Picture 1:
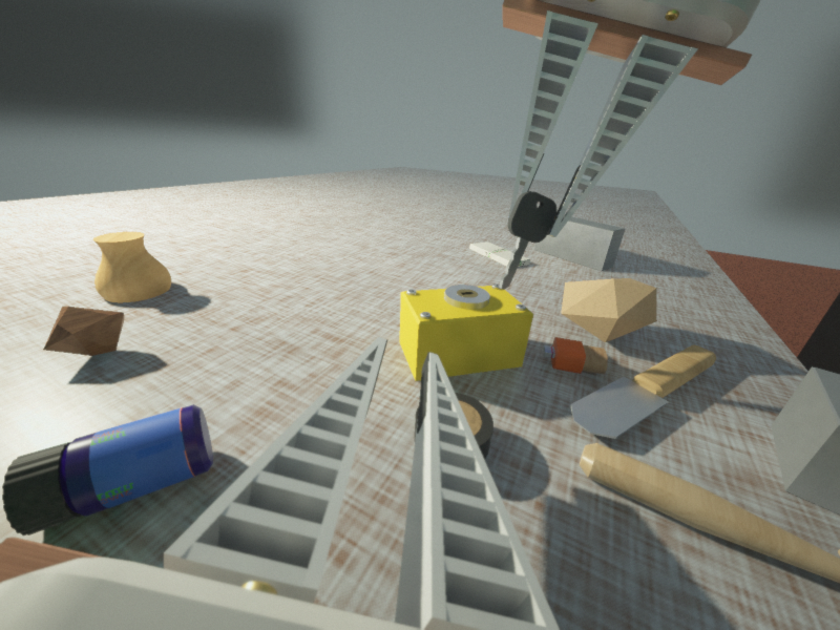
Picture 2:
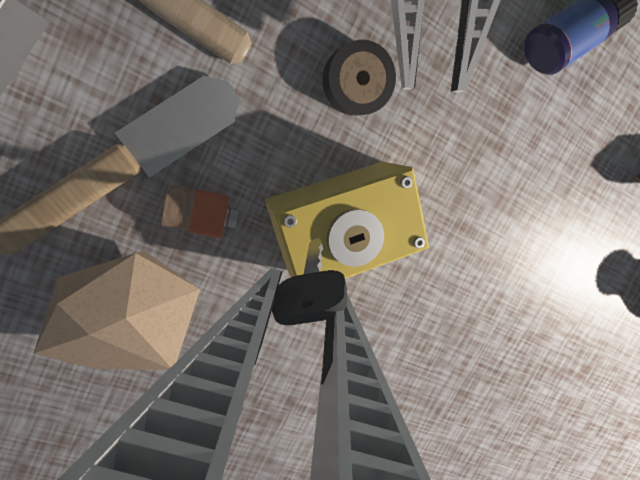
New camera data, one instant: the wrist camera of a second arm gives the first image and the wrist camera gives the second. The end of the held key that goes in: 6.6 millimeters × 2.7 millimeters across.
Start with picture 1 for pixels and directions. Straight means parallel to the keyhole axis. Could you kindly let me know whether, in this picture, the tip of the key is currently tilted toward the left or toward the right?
The tip is tilted toward the left.

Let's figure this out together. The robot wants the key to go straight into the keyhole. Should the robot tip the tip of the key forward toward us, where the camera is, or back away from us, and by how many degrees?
Back away from us, 15 degrees.

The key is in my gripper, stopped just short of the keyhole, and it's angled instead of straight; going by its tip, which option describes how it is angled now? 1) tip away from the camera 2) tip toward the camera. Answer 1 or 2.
2

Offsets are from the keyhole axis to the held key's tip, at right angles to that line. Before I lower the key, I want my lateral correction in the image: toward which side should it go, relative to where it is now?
The left.
